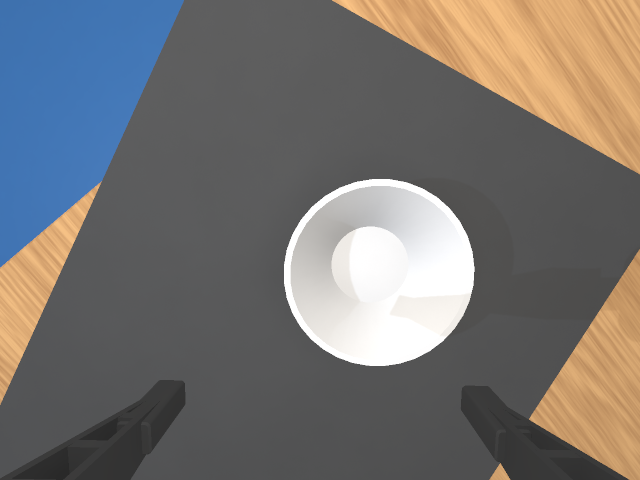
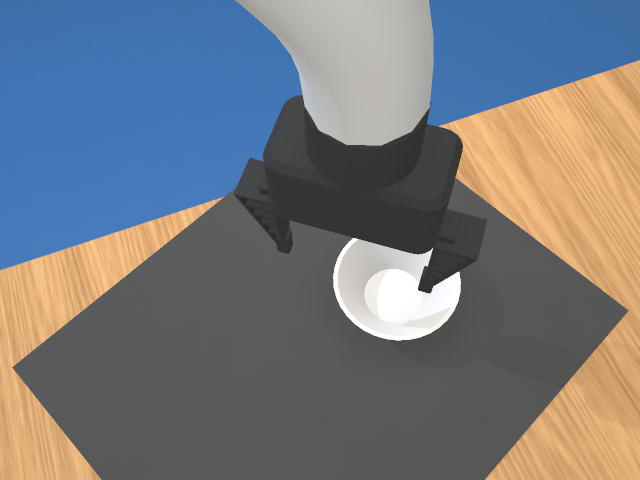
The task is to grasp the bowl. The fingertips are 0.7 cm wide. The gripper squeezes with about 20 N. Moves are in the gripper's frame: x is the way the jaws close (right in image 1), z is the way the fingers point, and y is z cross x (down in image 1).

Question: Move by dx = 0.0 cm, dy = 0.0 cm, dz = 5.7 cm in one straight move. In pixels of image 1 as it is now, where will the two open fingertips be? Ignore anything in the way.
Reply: (234, 328) and (412, 331)

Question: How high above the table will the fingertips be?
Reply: 4.2 cm

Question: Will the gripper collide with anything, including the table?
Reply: No.
